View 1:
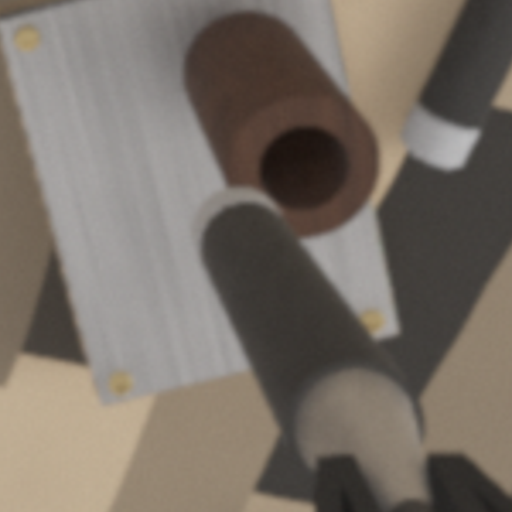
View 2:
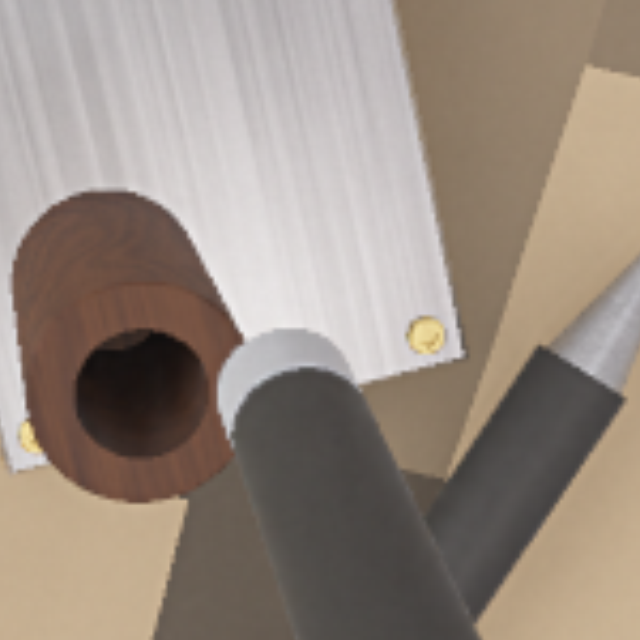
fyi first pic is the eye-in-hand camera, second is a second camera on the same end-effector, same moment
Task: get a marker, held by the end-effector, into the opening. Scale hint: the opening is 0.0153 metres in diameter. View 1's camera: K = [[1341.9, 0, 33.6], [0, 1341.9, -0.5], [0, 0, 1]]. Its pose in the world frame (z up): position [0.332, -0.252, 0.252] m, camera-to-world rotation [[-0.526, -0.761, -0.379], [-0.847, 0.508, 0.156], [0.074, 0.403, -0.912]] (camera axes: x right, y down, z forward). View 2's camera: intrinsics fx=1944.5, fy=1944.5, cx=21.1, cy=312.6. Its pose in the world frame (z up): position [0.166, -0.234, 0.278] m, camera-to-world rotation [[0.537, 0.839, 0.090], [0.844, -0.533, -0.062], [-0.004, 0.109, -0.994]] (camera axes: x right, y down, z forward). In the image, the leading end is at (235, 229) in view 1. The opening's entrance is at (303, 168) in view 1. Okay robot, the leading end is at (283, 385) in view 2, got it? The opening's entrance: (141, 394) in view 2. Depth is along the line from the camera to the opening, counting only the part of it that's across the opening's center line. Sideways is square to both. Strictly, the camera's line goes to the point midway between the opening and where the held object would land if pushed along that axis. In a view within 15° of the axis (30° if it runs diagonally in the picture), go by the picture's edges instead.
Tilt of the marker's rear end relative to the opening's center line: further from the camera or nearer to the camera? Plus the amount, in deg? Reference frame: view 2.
9° further
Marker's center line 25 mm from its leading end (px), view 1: (264, 276)
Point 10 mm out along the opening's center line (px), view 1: (318, 192)
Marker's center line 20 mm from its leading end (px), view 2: (320, 478)
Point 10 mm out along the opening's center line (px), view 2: (150, 422)
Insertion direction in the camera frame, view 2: [-0.04, -0.26, 0.97]
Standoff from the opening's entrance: 12.9 mm
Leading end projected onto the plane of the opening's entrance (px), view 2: (263, 351)
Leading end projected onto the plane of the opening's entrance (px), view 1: (221, 197)
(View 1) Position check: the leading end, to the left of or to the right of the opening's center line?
Left
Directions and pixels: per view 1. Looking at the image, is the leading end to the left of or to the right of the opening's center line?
Left
